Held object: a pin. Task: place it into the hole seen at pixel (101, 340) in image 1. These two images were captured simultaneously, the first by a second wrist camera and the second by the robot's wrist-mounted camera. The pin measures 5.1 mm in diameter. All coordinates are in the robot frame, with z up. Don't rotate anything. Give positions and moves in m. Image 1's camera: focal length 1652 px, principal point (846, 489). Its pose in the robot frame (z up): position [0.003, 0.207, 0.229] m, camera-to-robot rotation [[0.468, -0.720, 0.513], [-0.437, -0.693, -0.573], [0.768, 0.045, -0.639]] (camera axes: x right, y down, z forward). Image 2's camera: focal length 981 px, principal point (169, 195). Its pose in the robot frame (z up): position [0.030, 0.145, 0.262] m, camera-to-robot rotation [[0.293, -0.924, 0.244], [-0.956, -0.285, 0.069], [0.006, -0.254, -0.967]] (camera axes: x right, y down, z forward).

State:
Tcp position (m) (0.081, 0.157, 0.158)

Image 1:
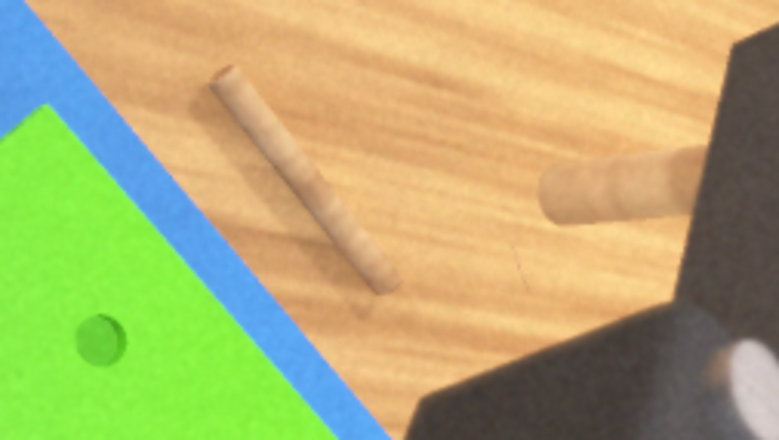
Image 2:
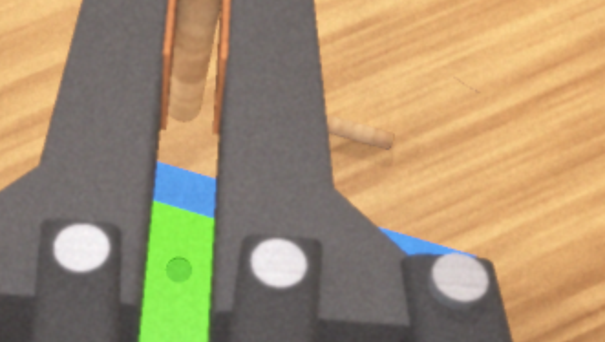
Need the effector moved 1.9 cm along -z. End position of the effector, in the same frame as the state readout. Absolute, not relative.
(0.081, 0.157, 0.139)
